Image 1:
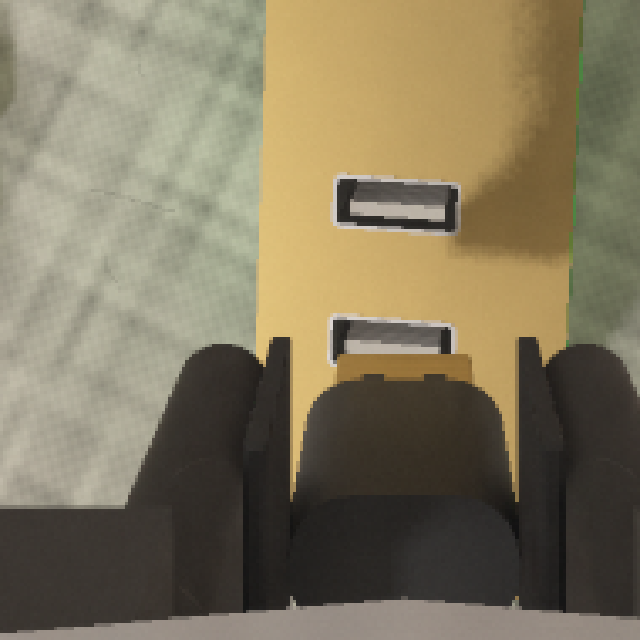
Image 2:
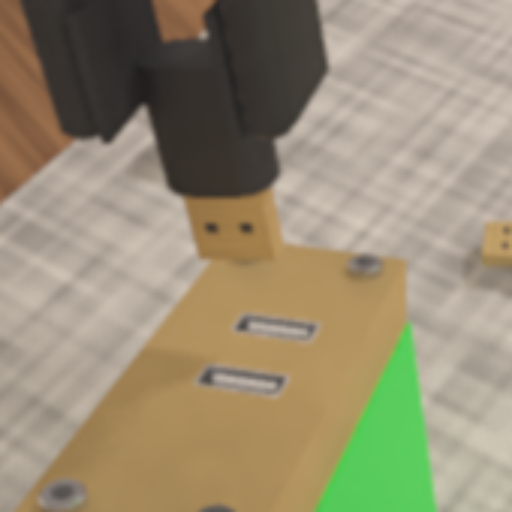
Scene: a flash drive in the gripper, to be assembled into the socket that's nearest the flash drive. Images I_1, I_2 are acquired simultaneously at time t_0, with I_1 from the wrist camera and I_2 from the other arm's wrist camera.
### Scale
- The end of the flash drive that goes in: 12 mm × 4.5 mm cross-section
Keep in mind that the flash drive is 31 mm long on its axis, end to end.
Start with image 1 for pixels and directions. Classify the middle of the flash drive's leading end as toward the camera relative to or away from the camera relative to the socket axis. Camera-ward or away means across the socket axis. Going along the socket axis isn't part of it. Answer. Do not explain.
Toward

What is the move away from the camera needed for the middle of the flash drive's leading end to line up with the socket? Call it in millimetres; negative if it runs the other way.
4.6

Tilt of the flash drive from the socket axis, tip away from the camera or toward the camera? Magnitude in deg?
5° away

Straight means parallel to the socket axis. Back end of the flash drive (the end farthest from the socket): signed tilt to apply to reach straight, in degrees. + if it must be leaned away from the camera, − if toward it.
5°

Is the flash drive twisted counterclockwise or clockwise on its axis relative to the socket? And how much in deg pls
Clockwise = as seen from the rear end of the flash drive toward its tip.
2° counterclockwise

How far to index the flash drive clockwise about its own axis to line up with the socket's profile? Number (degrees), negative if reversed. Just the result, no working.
2
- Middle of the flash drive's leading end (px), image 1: [404, 377]
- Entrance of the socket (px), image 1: [391, 345]
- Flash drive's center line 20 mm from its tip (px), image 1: [404, 485]
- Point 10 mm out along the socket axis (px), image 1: [379, 392]
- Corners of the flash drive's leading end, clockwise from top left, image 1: [337, 352], [470, 352], [470, 402], [337, 402]
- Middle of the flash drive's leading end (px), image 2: [241, 253]
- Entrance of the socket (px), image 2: [276, 327]
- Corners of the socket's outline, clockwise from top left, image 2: [244, 314], [318, 324], [308, 341], [233, 330]
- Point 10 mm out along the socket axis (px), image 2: [271, 272]
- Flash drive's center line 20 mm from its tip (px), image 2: [212, 129]
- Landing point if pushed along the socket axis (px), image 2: [249, 339]
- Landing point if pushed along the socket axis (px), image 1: [419, 307]

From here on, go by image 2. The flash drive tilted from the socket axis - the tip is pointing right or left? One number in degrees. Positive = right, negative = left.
7
